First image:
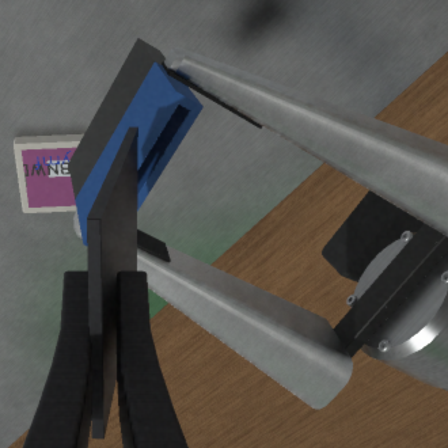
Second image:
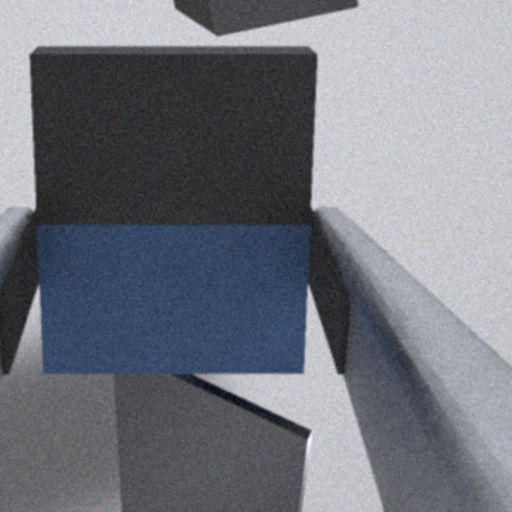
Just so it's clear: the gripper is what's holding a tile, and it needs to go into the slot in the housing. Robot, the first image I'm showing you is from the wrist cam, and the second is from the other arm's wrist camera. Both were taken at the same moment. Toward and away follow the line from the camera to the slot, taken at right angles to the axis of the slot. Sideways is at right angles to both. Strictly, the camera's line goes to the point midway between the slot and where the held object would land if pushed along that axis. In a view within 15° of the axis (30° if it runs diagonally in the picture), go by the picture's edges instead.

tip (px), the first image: x=133, y=207
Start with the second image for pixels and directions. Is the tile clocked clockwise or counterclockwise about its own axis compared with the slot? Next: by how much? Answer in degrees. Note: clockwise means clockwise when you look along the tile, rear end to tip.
counterclockwise, 30 degrees
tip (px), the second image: x=206, y=385
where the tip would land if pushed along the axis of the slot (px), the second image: x=206, y=362
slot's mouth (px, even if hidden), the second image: x=173, y=360
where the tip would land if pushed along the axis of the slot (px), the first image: x=130, y=199
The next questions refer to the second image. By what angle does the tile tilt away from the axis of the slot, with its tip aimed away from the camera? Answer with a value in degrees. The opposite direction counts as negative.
-16
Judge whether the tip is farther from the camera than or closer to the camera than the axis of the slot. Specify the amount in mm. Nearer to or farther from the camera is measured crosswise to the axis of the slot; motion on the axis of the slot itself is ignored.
closer, 0.5 mm
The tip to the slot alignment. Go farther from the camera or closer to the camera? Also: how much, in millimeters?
farther, 0.5 mm
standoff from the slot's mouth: 5.5 mm
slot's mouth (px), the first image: x=140, y=179
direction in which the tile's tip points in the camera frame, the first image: [0.12, -0.42, 0.90]
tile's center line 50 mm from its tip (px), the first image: x=114, y=273
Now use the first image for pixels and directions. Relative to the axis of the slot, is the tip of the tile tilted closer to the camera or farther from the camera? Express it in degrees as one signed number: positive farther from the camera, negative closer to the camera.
+12
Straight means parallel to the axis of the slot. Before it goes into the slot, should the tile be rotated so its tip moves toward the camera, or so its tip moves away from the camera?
It should be rotated so its tip moves toward the camera.
